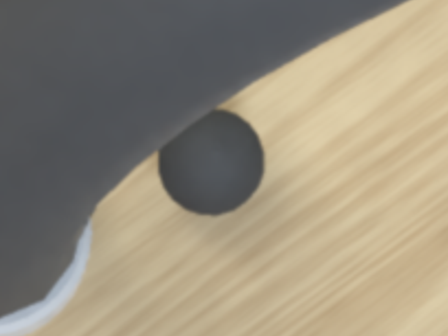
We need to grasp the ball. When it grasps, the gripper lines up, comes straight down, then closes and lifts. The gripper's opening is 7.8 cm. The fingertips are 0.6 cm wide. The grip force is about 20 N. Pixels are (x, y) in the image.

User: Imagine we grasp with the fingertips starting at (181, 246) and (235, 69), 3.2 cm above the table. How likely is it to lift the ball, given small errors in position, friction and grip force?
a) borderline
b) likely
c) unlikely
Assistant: a
